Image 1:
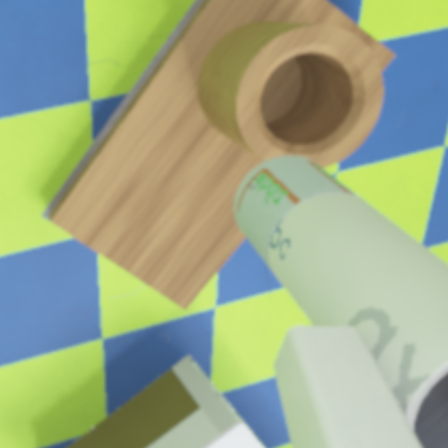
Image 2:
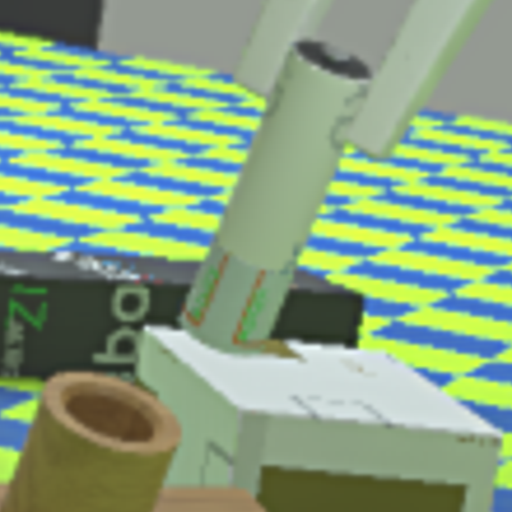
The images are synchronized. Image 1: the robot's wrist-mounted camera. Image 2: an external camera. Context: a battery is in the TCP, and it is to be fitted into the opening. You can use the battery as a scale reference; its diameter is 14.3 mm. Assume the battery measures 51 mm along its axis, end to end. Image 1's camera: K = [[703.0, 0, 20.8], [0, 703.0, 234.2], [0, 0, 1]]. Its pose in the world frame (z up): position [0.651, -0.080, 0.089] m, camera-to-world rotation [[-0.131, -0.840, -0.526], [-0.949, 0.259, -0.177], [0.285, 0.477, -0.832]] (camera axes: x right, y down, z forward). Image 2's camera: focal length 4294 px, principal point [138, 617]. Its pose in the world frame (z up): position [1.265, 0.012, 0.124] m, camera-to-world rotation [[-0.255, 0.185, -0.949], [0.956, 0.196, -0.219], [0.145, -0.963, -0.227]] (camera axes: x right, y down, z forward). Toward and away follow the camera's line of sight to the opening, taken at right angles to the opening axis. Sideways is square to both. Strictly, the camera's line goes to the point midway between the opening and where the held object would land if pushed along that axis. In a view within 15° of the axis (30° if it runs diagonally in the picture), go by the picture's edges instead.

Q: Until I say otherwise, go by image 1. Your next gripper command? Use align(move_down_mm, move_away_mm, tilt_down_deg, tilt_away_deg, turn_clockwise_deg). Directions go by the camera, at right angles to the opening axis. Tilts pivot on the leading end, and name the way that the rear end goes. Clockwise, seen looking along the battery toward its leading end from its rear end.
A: align(-15.0, 1.7, -4, -3, 0)
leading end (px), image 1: [281, 201]
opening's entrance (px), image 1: [309, 100]
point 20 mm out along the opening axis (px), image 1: [367, 120]
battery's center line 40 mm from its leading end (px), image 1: [429, 350]
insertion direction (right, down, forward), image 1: [0.00, -0.31, 0.95]
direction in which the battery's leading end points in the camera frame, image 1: [-0.01, -0.40, 0.92]
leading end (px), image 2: [220, 336]
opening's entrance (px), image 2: [112, 412]
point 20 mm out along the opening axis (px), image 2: [151, 307]
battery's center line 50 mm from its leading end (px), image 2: [333, 59]
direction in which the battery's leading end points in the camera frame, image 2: [-0.35, 0.84, 0.42]
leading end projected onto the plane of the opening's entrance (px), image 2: [190, 413]
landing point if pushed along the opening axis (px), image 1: [250, 177]
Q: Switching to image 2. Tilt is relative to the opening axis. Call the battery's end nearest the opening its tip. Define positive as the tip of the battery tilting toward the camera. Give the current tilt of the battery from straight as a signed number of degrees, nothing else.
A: 5
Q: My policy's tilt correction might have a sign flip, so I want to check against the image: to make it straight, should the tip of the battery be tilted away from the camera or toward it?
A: The tip should be tilted away from the camera.
